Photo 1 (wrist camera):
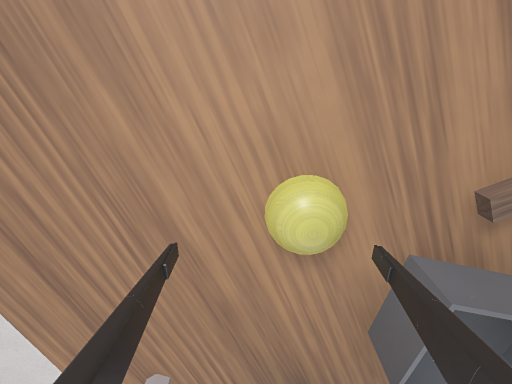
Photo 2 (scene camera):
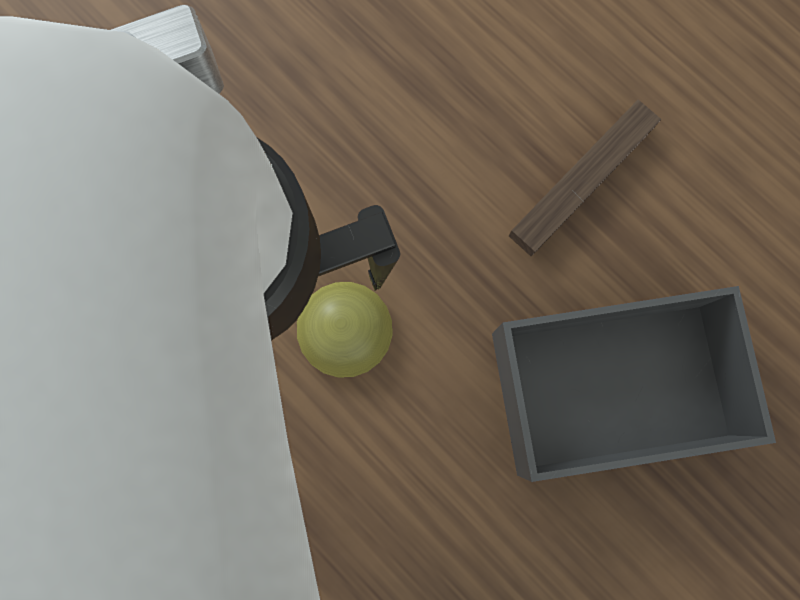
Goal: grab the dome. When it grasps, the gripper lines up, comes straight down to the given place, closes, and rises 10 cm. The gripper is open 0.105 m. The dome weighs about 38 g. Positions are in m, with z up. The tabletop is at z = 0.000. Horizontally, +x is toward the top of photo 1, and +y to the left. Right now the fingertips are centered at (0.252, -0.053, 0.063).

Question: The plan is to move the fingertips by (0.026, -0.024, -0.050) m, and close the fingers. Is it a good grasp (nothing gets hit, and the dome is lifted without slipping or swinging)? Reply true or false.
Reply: false

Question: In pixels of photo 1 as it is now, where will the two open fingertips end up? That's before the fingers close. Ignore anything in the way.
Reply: (229, 174) and (385, 175)

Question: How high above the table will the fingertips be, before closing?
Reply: 0.013 m

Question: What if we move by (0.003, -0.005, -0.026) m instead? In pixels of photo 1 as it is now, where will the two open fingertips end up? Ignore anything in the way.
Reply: (196, 220) and (364, 222)

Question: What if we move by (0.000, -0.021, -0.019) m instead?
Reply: (221, 231) and (394, 233)

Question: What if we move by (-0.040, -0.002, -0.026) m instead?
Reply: (198, 276) and (351, 277)

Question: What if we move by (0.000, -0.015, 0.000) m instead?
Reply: (205, 249) and (399, 251)

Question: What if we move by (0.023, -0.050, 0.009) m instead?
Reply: (271, 220) and (493, 222)

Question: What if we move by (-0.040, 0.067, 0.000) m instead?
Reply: (74, 305) and (249, 307)

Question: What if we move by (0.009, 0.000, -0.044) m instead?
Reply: (194, 200) and (349, 202)
